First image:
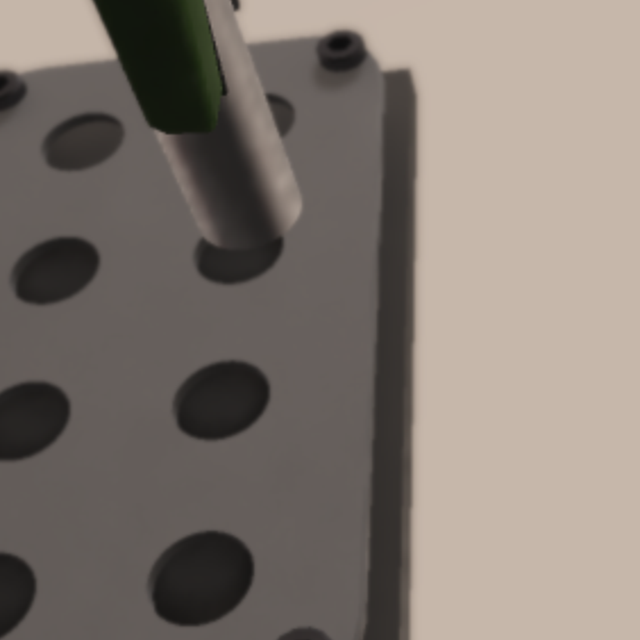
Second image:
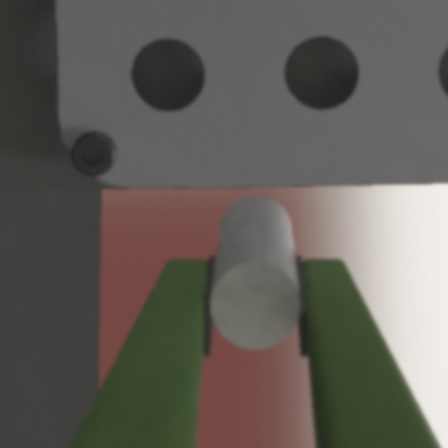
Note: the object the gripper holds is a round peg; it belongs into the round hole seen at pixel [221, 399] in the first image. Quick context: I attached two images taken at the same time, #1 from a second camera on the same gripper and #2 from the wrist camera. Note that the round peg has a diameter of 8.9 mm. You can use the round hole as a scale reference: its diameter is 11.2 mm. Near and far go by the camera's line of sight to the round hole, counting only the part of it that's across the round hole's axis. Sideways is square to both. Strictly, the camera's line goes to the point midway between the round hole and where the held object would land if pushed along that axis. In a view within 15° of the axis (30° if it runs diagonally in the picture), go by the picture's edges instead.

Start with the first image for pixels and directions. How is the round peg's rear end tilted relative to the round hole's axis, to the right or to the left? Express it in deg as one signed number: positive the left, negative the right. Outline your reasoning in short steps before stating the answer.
Tip at (249, 210)
10 mm back along its center line: (211, 118)
If it were straight, that would be at (211, 118)
The difference has a component of 0.0 px to the right
At about 12.94 px/mm, that's 0.0 / 12.94 = 0.0 mm
Its rear end leans asin(0.0 / 10) = 0° that way
Answer: 0
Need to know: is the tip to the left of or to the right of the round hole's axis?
Right
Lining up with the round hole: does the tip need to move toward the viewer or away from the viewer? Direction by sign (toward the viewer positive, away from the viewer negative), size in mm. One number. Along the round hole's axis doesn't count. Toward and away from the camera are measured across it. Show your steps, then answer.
Tip at (249, 210), round hole at (221, 399)
Gap along the axis ≈ 36.9 mm
Pushed straight in, it lands at (351, 459)
Its miss has a component of 107.9 px toward the viewer
Scale that way ≈ 7.08 px/mm
Offset = 107.9 / 7.08 = 15.2 mm
Answer: -15.2
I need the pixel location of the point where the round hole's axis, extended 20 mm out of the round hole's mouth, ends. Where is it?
(158, 277)
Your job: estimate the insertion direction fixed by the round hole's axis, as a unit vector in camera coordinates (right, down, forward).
[0.09, 0.55, 0.83]
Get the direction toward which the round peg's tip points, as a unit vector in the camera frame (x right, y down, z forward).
[0.09, 0.55, 0.83]
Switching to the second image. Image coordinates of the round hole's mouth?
(321, 73)
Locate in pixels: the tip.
(255, 231)
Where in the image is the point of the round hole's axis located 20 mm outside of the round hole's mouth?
(328, 90)
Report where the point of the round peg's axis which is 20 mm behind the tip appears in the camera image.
(255, 272)
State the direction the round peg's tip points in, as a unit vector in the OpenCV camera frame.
[0.00, -0.08, 1.00]
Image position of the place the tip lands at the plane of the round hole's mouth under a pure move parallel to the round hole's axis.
(255, 175)
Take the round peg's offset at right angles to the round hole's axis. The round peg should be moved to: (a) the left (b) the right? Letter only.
b
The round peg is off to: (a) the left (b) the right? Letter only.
a
